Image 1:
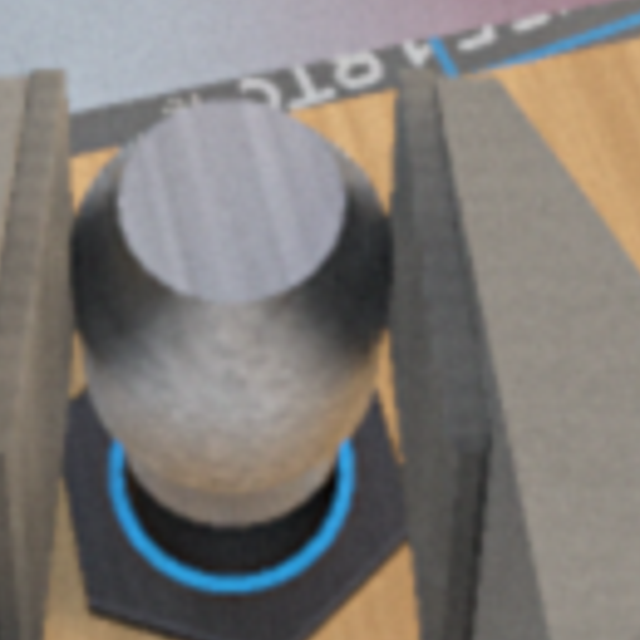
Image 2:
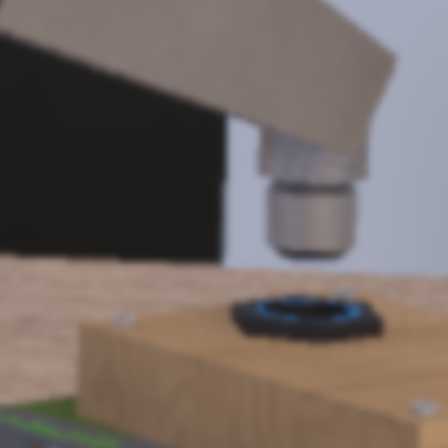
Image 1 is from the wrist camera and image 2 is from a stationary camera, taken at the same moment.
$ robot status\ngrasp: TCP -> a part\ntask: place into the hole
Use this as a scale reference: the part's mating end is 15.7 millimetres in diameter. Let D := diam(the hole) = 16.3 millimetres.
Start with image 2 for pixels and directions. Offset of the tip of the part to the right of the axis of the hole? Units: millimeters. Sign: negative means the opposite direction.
0.0
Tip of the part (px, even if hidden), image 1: (231, 423)
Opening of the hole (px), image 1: (231, 467)
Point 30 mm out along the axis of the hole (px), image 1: (231, 302)
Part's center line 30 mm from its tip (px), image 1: (231, 236)
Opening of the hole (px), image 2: (307, 309)
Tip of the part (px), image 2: (309, 256)
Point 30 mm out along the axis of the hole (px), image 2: (314, 135)
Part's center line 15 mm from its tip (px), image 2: (313, 169)
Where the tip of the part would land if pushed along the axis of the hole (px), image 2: (307, 309)
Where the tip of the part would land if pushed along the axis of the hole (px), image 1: (231, 467)
